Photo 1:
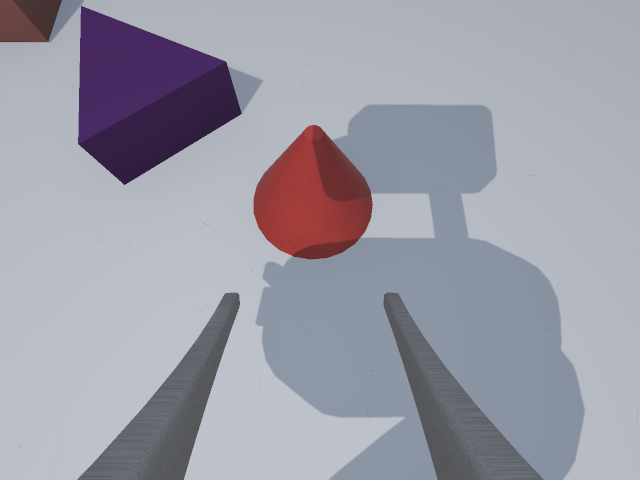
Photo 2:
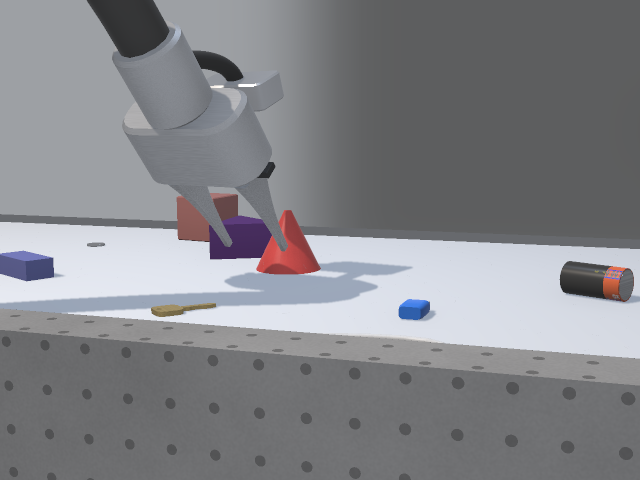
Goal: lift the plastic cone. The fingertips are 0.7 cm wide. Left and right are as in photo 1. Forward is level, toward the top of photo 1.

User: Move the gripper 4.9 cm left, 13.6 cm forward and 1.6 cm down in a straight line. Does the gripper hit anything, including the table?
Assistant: Yes.
